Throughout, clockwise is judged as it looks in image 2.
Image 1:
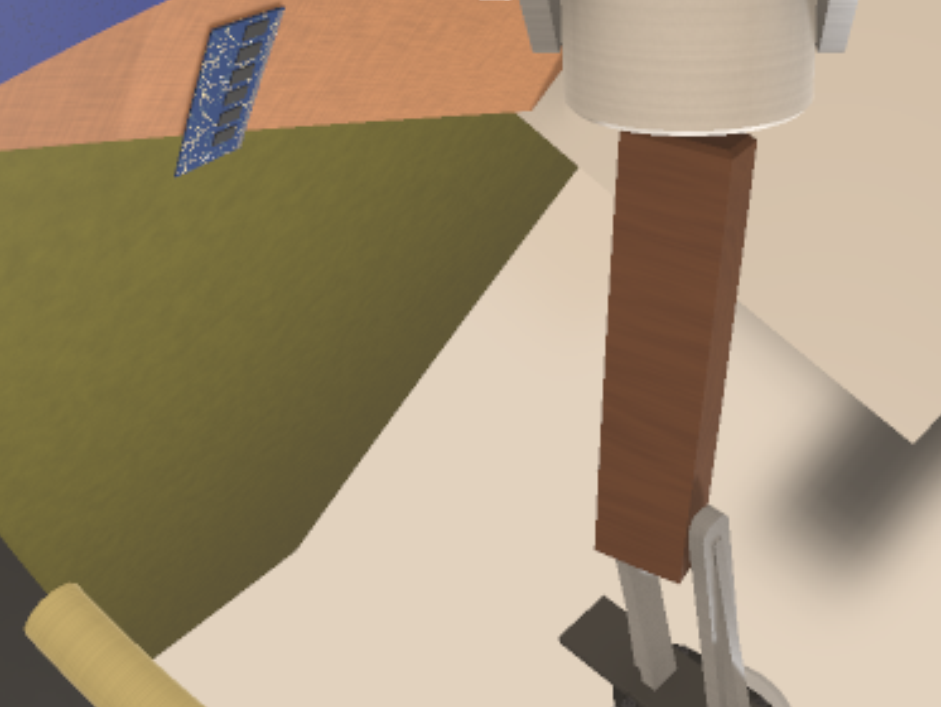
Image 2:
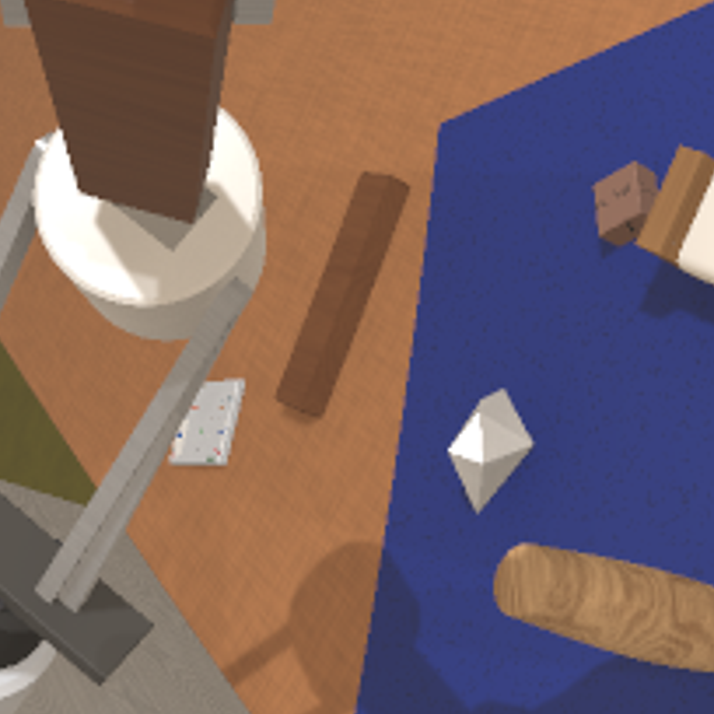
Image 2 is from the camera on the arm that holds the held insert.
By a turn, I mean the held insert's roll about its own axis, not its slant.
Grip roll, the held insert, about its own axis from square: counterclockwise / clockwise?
Clockwise
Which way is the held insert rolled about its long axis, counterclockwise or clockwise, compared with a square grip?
Clockwise
